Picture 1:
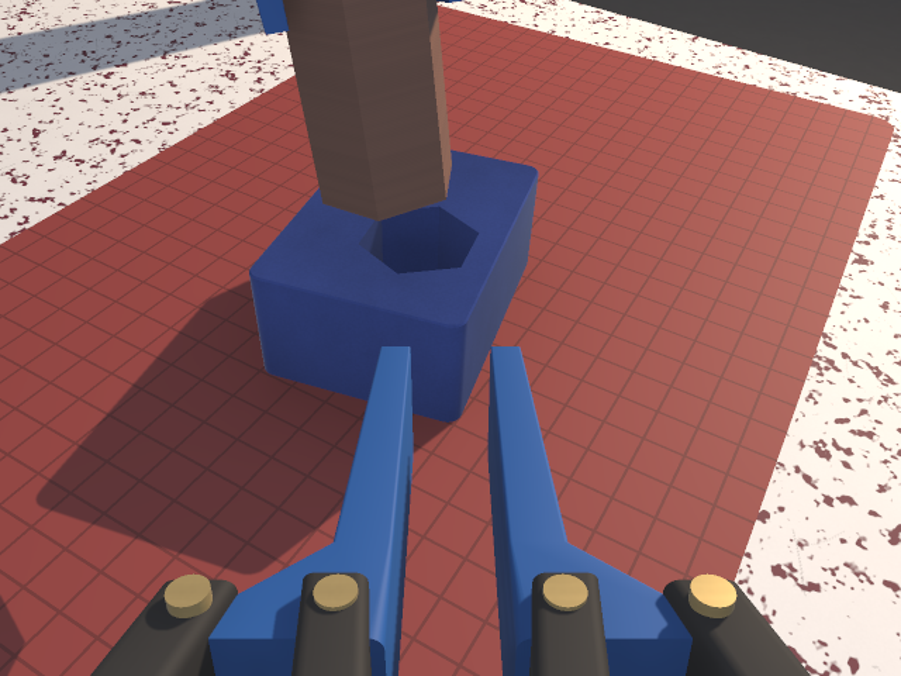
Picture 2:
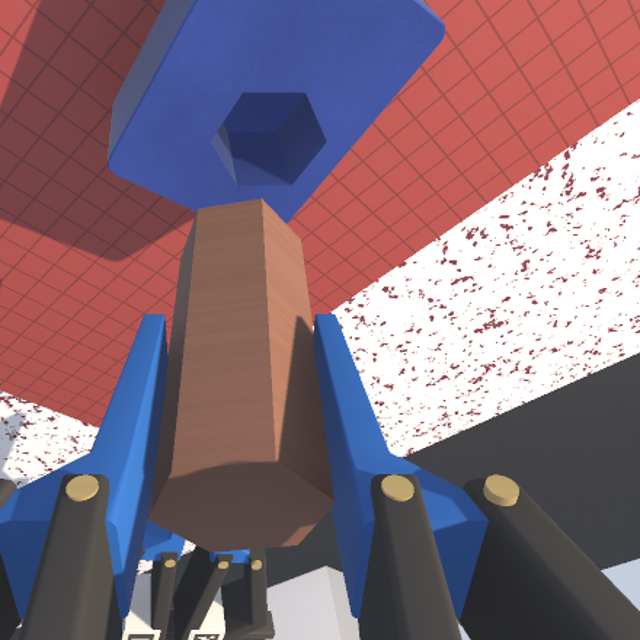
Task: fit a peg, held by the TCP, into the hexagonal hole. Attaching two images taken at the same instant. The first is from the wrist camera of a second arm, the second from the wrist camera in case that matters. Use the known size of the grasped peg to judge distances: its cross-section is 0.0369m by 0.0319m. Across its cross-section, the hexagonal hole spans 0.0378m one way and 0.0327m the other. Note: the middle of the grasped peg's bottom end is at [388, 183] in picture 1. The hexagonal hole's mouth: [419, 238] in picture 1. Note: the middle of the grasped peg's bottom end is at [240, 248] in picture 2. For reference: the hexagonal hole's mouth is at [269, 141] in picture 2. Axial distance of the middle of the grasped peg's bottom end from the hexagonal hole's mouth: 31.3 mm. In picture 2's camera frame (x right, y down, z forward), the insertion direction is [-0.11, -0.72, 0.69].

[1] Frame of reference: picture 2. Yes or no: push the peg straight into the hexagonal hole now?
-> No. Tilt the peg's tail end 5° right and 5° farther from the camera, pivoting on its leading end. Roll it 14° clockwise, as seen from its tail end. Shift the peg 15.8 mm right and 14.2 mm closer to the camera. Then slide it straight in.

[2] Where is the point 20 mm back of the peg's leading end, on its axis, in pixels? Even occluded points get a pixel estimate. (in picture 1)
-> [378, 111]

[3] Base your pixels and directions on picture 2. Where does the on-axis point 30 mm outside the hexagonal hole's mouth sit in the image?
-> [284, 196]

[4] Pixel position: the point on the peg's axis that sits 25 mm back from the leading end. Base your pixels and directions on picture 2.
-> [240, 303]

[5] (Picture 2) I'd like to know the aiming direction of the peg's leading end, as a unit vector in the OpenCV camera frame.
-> [0.00, -0.67, 0.74]

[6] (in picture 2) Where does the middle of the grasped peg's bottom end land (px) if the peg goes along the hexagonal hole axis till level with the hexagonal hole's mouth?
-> [230, 189]

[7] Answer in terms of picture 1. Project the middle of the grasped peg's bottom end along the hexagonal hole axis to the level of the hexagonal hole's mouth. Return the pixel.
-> [390, 277]

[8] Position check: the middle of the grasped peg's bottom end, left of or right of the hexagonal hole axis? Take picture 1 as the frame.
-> Left

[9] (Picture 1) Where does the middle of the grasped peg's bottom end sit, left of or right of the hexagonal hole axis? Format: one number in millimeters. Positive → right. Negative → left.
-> -8.7
